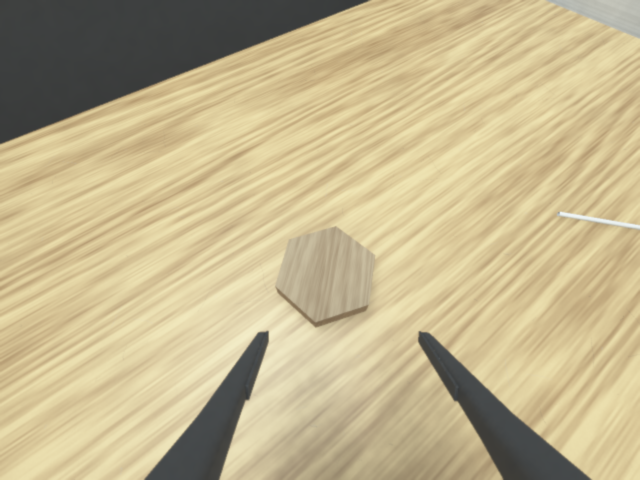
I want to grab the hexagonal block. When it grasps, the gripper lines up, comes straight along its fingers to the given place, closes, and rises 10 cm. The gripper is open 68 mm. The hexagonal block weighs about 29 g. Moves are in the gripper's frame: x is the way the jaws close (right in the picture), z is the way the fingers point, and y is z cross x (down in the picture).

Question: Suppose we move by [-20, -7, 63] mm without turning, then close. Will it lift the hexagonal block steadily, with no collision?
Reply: No

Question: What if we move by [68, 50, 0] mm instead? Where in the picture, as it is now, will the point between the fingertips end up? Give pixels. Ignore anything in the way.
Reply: [482, 432]

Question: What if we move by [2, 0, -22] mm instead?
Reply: [351, 364]
